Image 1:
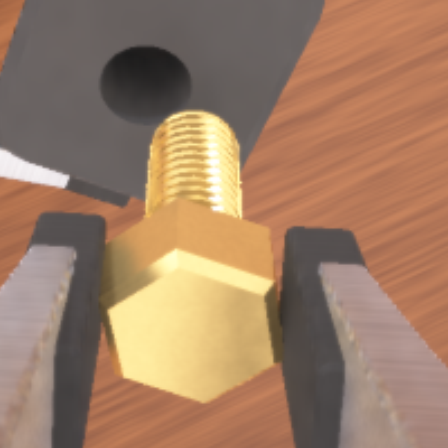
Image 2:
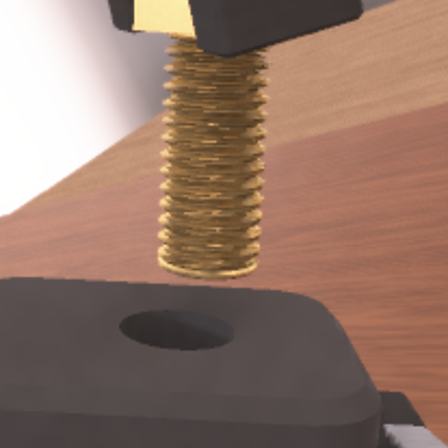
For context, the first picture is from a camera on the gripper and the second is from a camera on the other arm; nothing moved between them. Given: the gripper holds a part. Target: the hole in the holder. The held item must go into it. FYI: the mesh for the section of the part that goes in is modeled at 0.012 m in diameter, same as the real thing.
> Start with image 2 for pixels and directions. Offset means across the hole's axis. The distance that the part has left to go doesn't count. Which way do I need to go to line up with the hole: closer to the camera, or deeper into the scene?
Closer to the camera.
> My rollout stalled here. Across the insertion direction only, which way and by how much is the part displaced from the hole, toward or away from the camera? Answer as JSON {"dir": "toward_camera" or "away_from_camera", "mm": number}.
{"dir": "away_from_camera", "mm": 8.8}
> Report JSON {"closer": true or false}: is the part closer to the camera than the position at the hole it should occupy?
{"closer": false}
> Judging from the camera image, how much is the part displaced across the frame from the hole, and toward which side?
2.9 mm toward the right
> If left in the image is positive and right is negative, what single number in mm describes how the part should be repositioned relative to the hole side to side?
+2.9 mm
